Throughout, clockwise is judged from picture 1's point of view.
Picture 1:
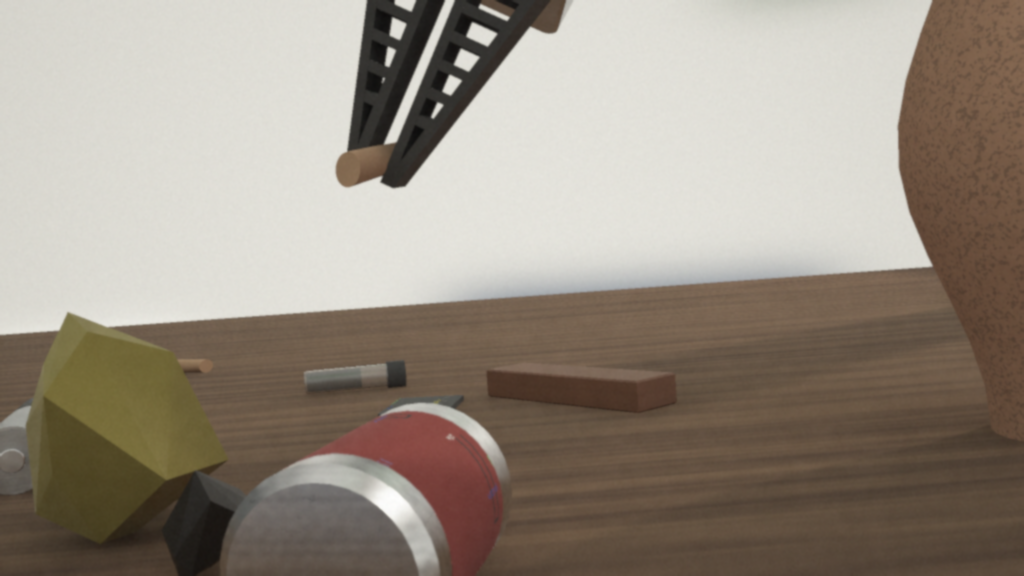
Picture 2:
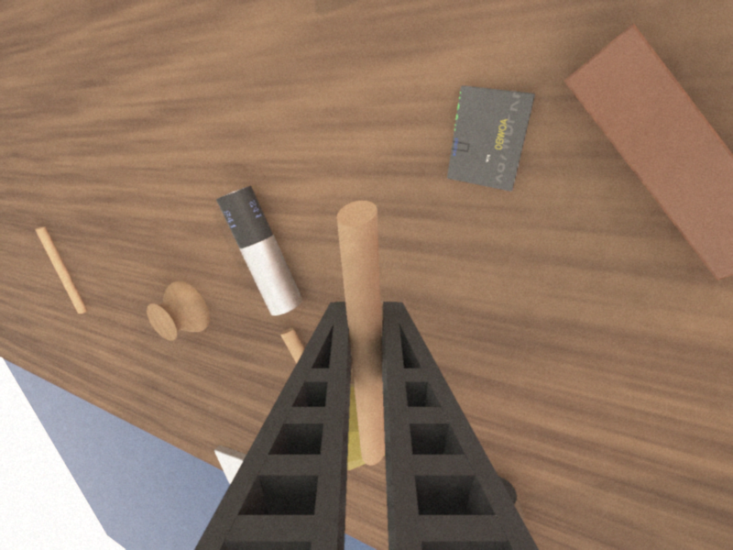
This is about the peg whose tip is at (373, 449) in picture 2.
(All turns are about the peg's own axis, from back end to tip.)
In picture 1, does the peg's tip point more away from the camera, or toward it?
Toward

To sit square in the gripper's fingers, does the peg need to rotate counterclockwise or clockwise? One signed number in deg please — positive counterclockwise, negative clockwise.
-18
